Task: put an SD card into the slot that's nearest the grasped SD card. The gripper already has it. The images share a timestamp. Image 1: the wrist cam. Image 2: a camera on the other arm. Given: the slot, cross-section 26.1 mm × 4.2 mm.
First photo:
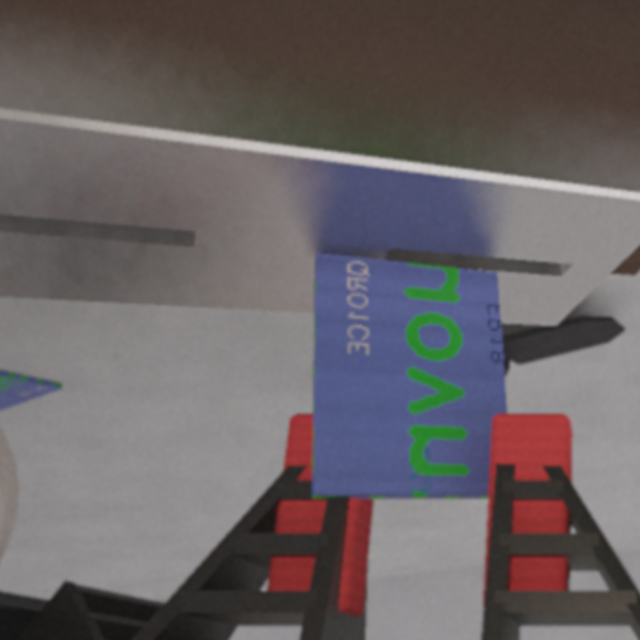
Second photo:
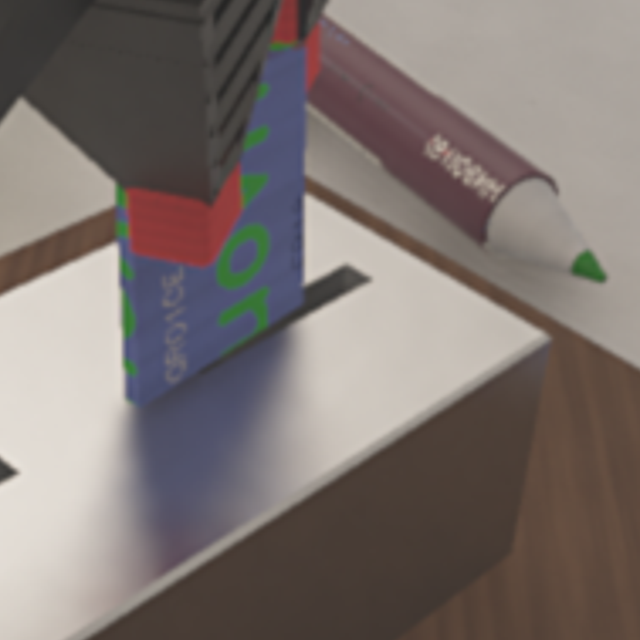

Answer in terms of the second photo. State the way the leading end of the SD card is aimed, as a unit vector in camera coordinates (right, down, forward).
[-0.04, 0.88, 0.47]
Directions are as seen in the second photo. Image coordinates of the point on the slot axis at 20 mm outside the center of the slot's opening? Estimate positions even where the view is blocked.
(293, 156)
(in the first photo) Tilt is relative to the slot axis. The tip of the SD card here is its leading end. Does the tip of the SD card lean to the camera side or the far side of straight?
It leans to the far side, by 4.1°.
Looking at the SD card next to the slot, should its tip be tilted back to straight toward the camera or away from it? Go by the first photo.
Its tip should be tilted back toward the camera.
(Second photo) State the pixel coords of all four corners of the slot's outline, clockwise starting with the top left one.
(173, 354), (346, 262), (374, 279), (201, 374)
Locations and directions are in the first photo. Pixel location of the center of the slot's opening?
(481, 263)
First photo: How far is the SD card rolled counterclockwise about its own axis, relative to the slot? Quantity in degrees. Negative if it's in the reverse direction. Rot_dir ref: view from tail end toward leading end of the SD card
1.9
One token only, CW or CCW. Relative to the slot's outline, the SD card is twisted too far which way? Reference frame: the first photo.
CCW
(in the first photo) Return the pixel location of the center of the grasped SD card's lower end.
(409, 265)
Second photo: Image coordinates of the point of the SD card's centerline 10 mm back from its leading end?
(216, 270)
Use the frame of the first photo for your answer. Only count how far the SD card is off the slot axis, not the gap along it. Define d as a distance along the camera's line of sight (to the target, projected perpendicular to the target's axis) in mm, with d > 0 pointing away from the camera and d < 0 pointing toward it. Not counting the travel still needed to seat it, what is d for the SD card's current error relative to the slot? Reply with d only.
-2
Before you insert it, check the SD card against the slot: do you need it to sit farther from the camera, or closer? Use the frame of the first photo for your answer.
Farther
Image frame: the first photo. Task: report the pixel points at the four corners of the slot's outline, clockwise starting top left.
(390, 248), (573, 264), (561, 276), (383, 262)
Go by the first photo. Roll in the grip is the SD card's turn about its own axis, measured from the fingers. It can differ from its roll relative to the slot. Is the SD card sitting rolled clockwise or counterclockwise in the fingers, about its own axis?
clockwise
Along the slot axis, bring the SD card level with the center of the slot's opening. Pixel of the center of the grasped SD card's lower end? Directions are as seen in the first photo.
(408, 260)
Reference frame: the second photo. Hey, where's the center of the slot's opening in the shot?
(277, 315)
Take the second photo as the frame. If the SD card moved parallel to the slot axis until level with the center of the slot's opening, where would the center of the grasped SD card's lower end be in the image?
(216, 356)
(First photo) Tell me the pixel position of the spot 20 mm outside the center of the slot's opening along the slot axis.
(494, 400)
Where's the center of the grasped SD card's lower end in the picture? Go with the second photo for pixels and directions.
(217, 350)
